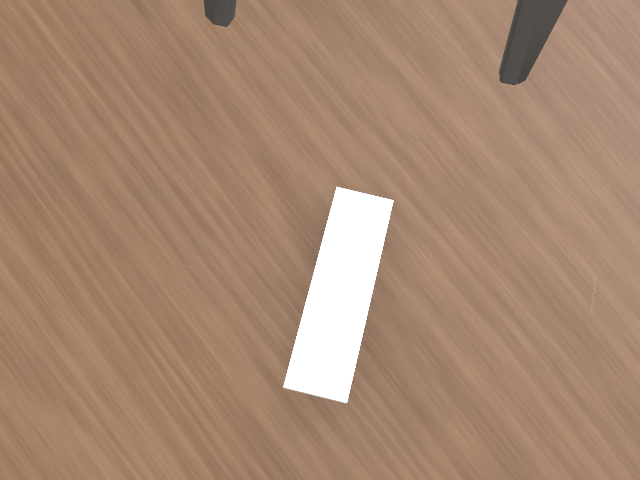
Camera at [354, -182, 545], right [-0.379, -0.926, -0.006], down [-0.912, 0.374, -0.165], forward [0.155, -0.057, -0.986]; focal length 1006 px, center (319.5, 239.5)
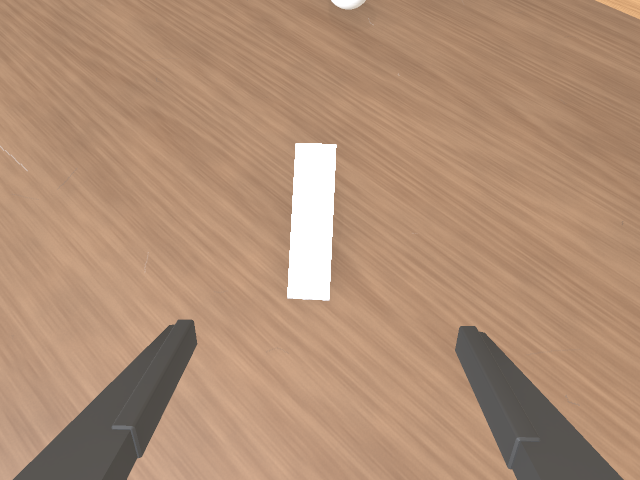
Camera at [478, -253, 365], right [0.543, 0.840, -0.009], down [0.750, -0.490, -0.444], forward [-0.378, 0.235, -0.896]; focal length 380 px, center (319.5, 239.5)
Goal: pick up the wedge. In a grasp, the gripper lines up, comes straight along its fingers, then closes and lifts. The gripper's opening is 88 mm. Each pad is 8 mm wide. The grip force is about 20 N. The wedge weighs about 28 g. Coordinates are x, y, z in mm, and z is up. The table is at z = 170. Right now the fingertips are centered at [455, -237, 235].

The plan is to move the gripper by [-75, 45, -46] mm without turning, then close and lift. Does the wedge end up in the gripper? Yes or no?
Yes

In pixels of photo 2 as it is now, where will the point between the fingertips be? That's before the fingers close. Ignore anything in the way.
[319, 192]

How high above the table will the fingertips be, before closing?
19 mm

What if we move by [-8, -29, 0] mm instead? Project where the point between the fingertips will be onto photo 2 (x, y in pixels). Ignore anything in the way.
[236, 362]

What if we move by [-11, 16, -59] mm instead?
[338, 324]

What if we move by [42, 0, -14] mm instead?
[395, 452]

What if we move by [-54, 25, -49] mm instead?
[308, 242]
